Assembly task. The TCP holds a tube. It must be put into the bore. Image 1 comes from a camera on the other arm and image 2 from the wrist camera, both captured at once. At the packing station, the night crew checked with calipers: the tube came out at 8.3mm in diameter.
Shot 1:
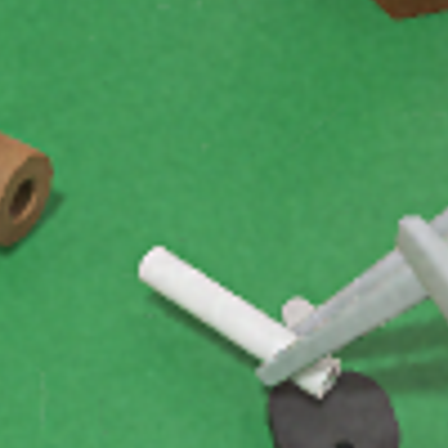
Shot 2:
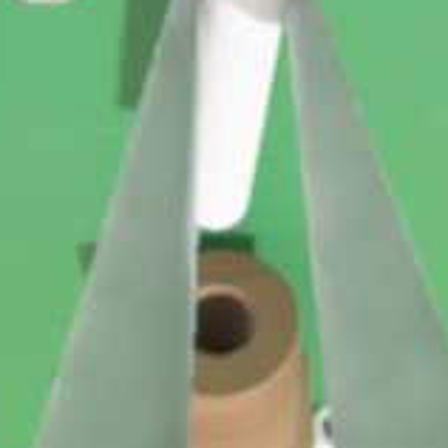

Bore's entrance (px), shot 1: (24, 200)
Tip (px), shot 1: (150, 263)
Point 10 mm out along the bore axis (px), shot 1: (60, 218)
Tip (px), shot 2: (213, 198)
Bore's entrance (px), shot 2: (218, 320)
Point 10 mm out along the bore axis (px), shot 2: (215, 287)
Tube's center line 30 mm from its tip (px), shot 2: (237, 48)
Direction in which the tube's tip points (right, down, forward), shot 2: [-0.10, 0.66, 0.74]
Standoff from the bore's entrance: 34 mm
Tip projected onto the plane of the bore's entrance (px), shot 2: (222, 323)
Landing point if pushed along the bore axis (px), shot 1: (22, 200)
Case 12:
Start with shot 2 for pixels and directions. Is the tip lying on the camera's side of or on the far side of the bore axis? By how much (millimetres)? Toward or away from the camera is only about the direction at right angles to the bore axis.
Camera's side, 1 mm
